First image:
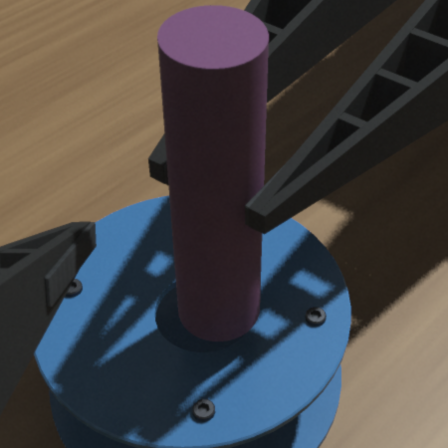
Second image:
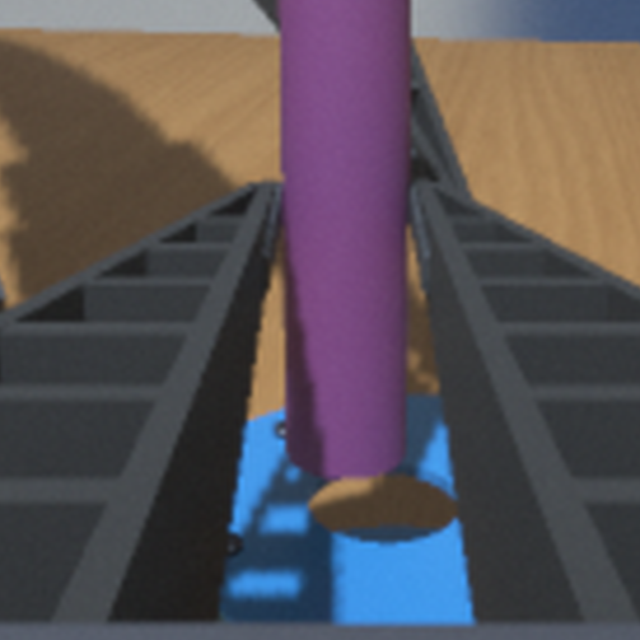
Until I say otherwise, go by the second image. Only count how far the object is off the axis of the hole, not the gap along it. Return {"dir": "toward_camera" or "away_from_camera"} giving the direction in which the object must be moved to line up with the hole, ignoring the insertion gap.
{"dir": "toward_camera"}

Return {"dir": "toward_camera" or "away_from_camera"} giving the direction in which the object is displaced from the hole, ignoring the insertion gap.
{"dir": "away_from_camera"}

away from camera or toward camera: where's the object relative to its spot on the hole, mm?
away from camera, 1.7 mm

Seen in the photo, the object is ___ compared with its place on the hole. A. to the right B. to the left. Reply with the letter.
B

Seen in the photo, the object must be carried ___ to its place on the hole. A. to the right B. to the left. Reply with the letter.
A
